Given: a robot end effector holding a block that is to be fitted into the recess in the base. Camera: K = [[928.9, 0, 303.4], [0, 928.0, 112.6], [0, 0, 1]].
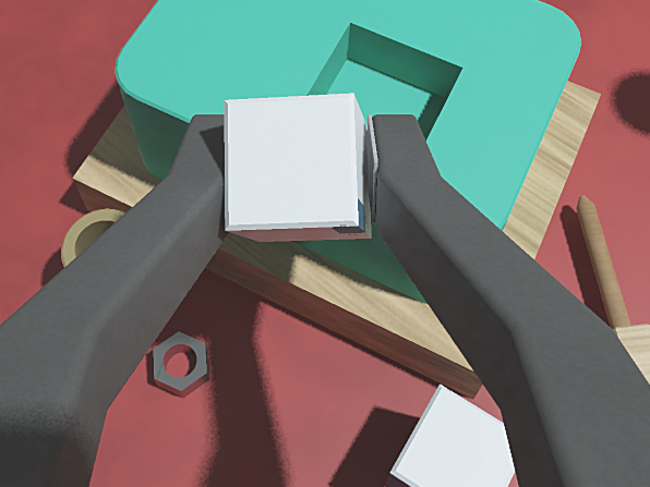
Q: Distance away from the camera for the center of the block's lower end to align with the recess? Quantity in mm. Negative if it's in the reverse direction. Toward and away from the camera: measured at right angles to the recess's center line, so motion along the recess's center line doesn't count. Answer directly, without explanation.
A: 31.0

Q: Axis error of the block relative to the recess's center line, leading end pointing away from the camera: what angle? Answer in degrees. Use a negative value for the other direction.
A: 21

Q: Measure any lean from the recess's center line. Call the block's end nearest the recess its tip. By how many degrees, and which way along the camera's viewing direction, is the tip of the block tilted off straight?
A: 21° away from the camera

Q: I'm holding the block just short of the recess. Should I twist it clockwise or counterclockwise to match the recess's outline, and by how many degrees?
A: Clockwise, 27 degrees.

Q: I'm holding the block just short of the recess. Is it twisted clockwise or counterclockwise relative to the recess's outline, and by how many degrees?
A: Counterclockwise, 27 degrees.
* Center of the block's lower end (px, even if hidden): (314,184)
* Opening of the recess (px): (380,90)
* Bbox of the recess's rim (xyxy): [295, 22, 463, 166]
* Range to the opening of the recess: 20.8 cm
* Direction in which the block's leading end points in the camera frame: [0.14, 0.19, 0.97]
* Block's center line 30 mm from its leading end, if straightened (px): (316,103)
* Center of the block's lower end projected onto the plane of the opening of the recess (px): (313,211)
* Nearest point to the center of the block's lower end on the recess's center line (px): (384,59)
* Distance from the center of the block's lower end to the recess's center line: 33.2 mm
